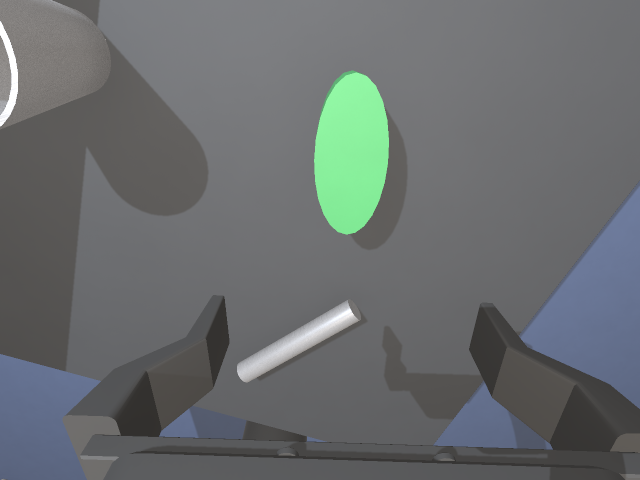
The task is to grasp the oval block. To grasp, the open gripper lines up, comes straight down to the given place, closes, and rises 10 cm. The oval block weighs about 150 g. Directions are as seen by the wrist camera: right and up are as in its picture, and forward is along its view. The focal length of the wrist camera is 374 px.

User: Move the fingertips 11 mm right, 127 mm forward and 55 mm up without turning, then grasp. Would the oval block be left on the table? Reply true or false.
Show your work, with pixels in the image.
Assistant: Open fingertips: (287, 203) and (415, 207)
Their height above the table: 36 mm
Way in: clear.
The fingers overlap it by 5 mm from their tips.
Width at the pads: 43 mm
Once gripped, the pads press on it about 10° from head-on.
Weight: about 150 g
Center of mass: (349, 153), 33 mm horizontally from the middle of where it's gripped
The pads can hold that.
Answer: false
